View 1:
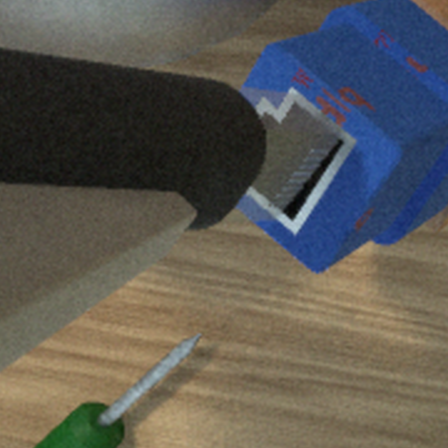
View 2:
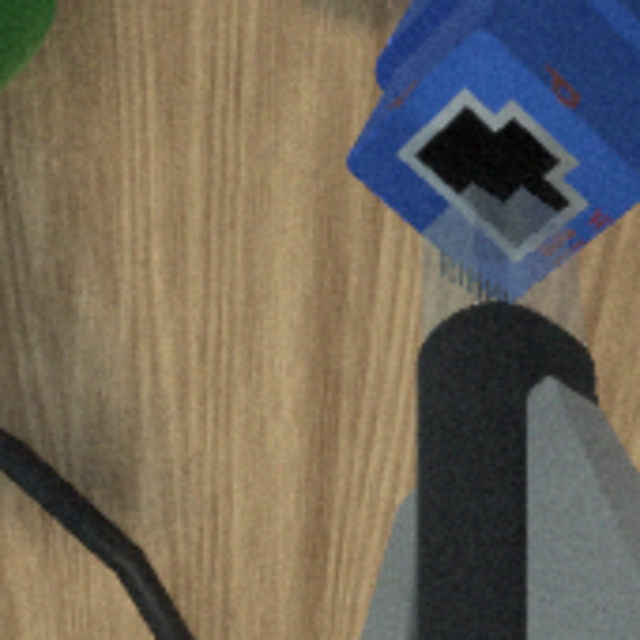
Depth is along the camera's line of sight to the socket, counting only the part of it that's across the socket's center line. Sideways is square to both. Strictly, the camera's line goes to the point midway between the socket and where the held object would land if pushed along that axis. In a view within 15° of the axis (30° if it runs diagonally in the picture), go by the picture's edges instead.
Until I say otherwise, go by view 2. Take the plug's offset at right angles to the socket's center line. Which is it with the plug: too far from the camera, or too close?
Too far from the camera, 2 mm.
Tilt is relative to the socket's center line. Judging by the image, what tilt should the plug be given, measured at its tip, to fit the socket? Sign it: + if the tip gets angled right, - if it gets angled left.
15.8°
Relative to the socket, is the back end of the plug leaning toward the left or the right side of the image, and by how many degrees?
Toward the right side, 15.8 degrees
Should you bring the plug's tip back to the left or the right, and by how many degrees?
The right, 15.8°
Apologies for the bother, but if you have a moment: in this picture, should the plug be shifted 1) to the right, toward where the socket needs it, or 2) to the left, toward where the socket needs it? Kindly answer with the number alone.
2
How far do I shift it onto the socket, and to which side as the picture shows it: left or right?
3 mm to the left
